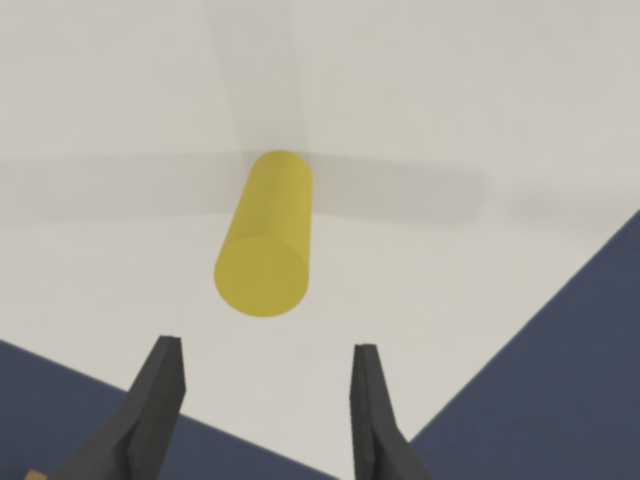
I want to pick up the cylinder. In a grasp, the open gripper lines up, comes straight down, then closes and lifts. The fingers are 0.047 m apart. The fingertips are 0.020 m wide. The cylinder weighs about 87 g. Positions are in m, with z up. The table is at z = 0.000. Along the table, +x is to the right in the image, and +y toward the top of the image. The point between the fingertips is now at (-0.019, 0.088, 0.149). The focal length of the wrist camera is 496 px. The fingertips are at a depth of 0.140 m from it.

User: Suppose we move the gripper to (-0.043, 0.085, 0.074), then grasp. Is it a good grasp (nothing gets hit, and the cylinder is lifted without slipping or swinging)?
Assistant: No.

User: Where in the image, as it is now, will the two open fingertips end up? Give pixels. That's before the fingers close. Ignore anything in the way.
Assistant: (170, 247) and (282, 252)

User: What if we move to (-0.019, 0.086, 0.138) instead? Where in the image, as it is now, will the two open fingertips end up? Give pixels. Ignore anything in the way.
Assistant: (194, 343) and (349, 349)

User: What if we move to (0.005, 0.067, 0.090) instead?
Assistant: (285, 303) and (400, 308)

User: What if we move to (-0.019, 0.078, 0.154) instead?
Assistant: (184, 403) and (351, 409)

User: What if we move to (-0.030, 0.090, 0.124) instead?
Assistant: (166, 306) and (311, 312)
